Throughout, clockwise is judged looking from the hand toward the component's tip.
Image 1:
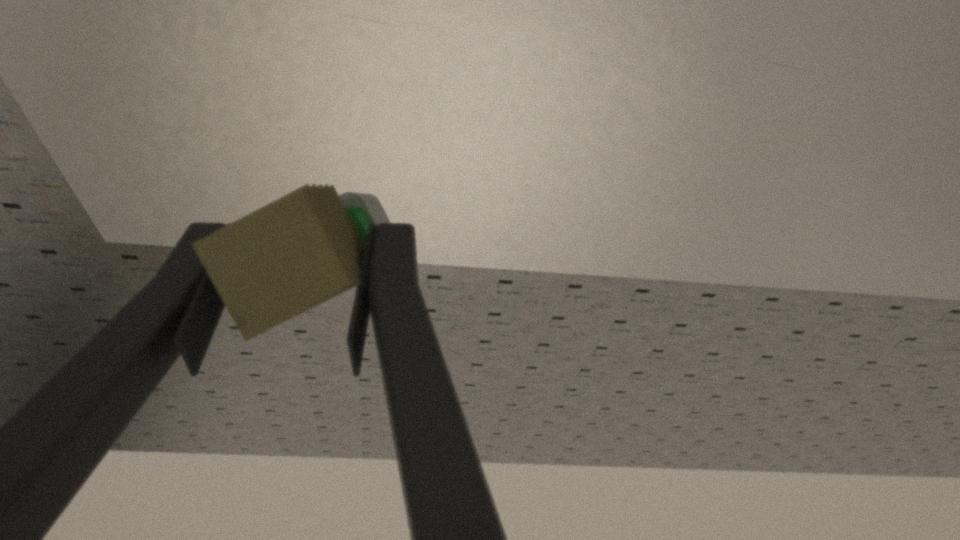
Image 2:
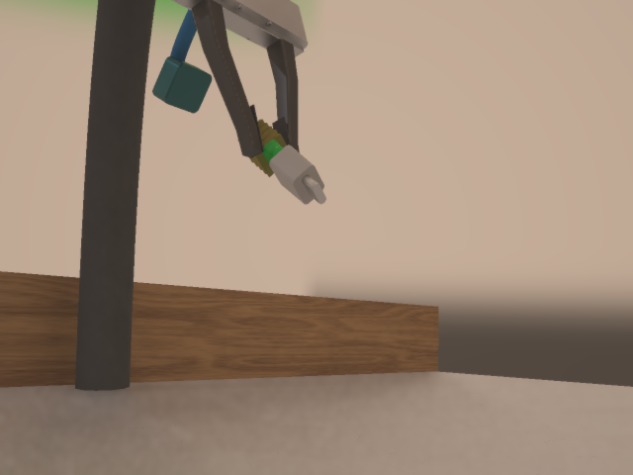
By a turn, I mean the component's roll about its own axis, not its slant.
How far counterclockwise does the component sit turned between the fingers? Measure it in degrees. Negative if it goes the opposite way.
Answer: 27
